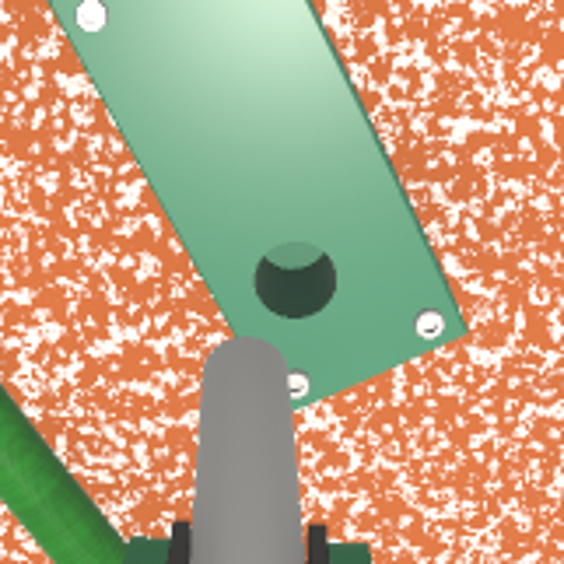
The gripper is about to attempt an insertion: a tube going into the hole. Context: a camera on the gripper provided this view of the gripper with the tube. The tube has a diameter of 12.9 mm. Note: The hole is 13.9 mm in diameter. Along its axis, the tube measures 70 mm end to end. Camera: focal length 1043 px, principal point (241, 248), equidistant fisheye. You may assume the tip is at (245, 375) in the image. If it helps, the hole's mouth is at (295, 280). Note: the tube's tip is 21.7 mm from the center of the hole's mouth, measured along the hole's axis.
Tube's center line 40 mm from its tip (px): (247, 533)
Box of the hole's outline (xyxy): [254, 241, 336, 318]
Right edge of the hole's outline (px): (337, 280)
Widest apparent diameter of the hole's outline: 83 px
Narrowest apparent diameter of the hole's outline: 76 px
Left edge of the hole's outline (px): (254, 281)
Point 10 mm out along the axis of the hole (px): (297, 304)
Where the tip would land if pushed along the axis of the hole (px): (248, 316)
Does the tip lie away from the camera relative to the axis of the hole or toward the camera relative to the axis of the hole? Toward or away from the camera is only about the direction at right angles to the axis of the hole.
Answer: Away
